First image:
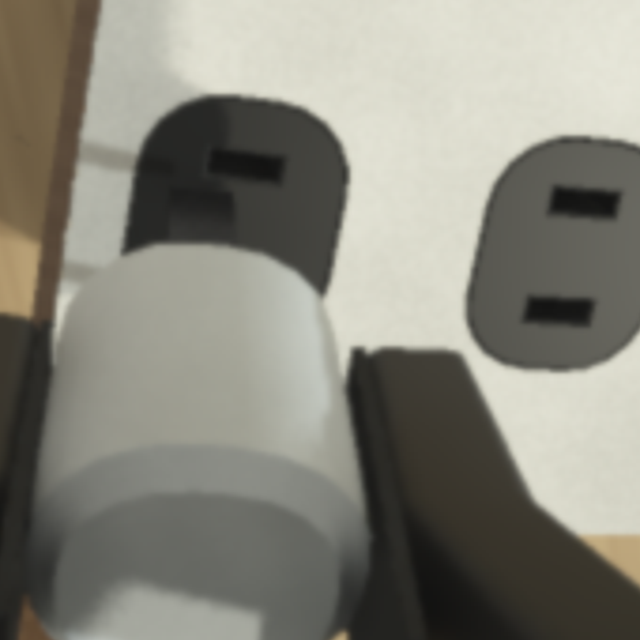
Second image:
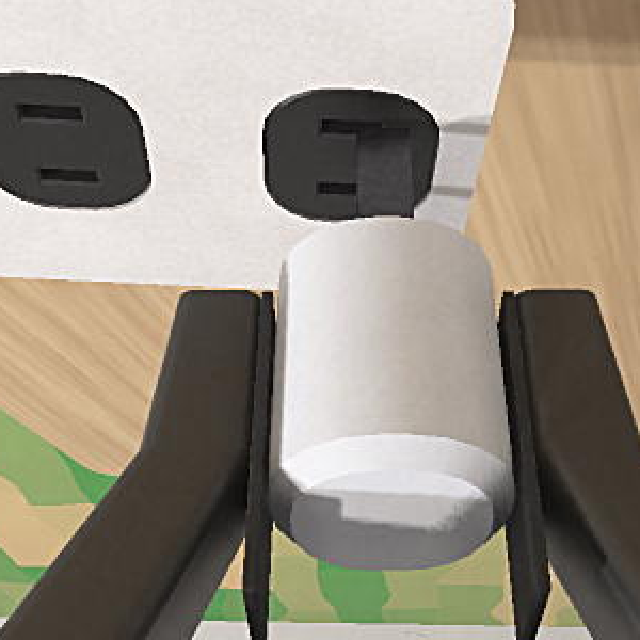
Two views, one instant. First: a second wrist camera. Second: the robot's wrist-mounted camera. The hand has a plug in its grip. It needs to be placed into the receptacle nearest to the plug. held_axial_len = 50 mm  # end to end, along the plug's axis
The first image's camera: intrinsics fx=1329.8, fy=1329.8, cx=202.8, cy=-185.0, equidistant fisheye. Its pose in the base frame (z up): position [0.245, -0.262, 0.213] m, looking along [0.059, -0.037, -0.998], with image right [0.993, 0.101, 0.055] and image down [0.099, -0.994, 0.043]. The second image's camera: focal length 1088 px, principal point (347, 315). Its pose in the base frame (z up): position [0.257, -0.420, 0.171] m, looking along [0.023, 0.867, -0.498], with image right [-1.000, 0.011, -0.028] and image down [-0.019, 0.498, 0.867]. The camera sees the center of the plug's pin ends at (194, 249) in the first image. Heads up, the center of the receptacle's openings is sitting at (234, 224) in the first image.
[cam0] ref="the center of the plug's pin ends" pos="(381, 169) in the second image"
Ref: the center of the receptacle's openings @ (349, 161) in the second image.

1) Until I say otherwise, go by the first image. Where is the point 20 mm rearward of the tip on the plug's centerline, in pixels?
(194, 361)
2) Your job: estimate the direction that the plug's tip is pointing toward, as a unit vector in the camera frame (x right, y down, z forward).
[-0.01, -0.20, 0.98]
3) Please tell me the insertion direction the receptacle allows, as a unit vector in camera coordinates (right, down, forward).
[-0.05, -0.04, 1.00]
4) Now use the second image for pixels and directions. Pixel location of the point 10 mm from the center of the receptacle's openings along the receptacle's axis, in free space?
(347, 226)
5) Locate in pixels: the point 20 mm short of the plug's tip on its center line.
(384, 290)
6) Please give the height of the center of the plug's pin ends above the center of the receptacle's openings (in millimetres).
2.7
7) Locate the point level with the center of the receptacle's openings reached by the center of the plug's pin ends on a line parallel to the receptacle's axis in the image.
(381, 152)
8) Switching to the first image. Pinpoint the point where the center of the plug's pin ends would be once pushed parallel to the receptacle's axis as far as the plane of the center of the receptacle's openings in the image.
(192, 240)
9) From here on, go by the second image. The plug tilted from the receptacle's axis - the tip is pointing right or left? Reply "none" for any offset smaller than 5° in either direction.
none
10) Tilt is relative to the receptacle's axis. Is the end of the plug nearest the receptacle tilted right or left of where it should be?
left
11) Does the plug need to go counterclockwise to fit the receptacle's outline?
No
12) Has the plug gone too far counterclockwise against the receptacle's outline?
Yes
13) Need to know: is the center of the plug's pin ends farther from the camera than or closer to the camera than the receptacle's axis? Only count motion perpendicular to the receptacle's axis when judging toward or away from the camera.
closer
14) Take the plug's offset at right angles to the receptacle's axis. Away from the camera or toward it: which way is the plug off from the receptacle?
toward
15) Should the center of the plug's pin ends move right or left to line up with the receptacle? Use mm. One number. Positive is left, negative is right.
+4.1
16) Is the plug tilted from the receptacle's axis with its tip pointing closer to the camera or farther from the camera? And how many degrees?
9° farther
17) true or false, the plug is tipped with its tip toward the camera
false
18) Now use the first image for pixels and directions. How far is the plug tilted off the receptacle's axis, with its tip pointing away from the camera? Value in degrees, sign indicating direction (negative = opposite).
-8
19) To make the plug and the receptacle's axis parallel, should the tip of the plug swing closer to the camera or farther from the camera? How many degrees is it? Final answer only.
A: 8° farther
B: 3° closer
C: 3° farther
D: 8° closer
A
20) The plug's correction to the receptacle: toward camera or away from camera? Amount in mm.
Toward camera, 0.9 mm.
